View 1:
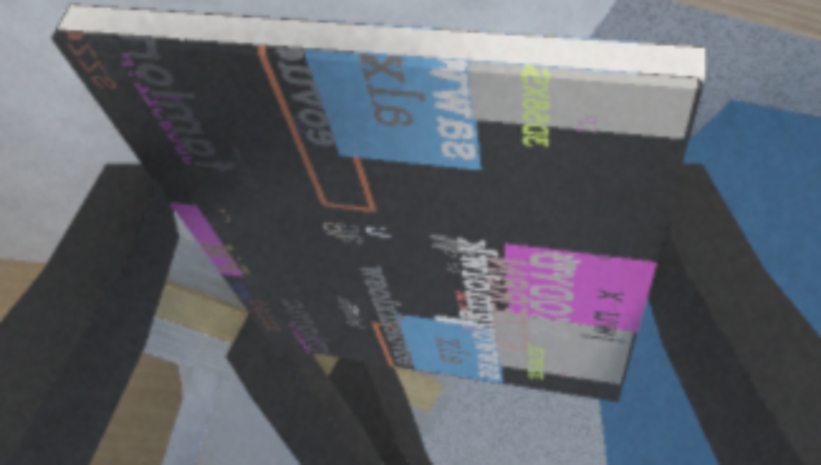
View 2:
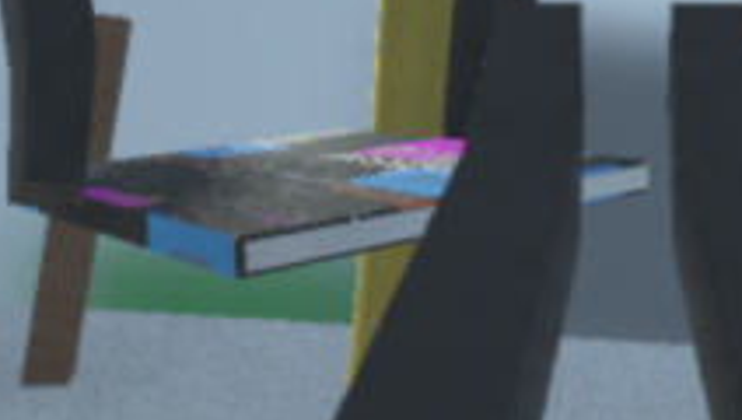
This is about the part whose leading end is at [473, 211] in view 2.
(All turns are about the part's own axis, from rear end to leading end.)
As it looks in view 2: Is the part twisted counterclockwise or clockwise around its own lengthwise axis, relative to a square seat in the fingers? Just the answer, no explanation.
counterclockwise
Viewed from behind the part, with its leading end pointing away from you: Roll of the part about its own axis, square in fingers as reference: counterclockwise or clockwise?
clockwise
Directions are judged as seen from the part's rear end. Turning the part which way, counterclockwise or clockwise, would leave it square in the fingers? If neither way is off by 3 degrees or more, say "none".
counterclockwise
